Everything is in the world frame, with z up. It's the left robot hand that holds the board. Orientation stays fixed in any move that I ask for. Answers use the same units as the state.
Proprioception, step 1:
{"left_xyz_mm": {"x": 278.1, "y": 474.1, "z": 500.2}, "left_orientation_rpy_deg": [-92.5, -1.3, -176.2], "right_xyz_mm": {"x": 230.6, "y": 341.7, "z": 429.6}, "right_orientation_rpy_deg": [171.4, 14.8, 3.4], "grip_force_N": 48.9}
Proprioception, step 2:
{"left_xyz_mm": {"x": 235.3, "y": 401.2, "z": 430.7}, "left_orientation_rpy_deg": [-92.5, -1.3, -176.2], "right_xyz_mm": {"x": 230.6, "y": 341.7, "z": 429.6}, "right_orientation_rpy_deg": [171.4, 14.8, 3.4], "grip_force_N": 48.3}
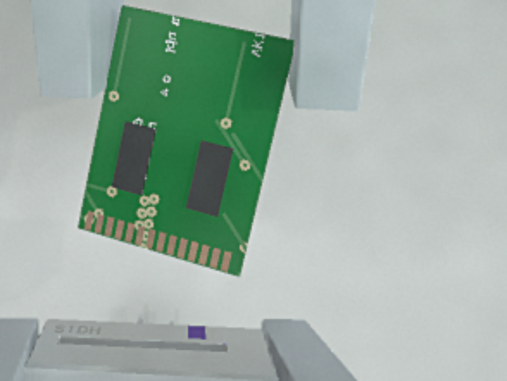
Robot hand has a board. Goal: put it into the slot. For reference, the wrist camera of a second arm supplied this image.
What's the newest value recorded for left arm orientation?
[-92.5, -1.3, -176.2]
